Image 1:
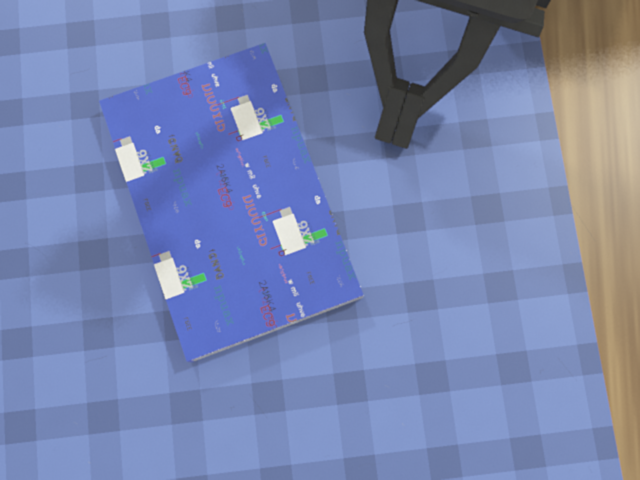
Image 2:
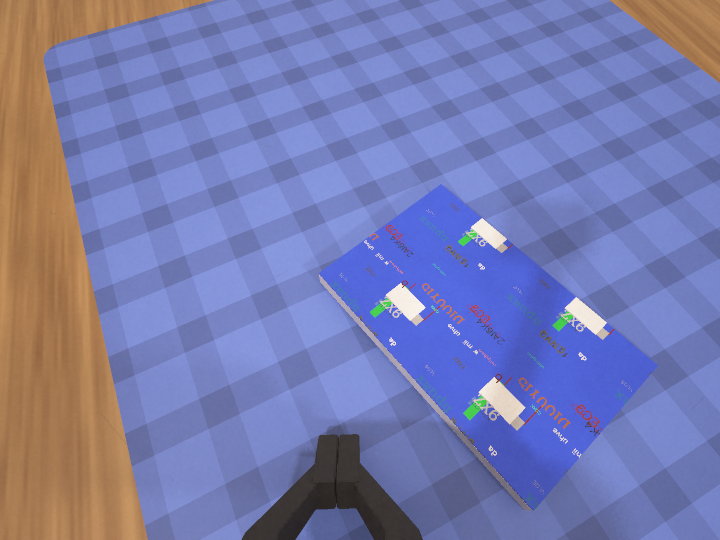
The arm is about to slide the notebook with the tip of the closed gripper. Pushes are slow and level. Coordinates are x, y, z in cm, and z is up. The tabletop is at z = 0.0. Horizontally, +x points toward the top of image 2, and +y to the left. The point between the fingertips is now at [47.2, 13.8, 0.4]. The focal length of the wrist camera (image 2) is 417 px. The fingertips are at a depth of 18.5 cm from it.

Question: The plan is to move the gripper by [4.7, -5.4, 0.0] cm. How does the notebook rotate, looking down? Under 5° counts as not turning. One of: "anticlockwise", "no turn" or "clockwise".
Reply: no turn

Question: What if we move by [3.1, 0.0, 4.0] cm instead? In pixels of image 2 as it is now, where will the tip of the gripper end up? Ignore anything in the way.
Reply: [336, 352]

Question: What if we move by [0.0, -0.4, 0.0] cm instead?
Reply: [348, 446]

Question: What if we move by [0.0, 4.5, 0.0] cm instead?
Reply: [239, 446]
